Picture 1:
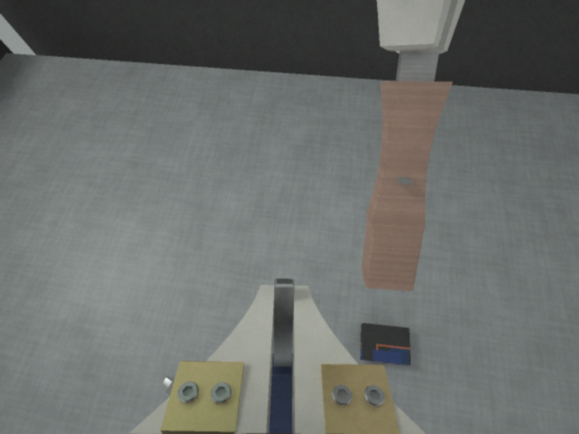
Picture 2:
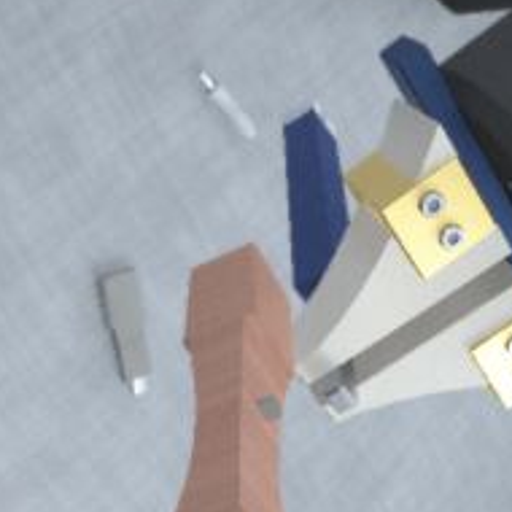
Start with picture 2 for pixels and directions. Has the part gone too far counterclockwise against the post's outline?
No
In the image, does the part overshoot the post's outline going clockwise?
Yes.
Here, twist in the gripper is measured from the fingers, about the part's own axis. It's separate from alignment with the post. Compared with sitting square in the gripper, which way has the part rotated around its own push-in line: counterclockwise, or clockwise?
It has rotated counterclockwise, by 29 degrees.
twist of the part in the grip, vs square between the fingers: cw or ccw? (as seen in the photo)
ccw
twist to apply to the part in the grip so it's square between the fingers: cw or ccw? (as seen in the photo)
cw
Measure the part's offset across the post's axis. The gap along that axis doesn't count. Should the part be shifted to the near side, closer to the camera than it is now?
No
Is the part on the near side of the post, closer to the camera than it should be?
Yes
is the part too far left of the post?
yes
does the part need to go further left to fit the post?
no
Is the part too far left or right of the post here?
left
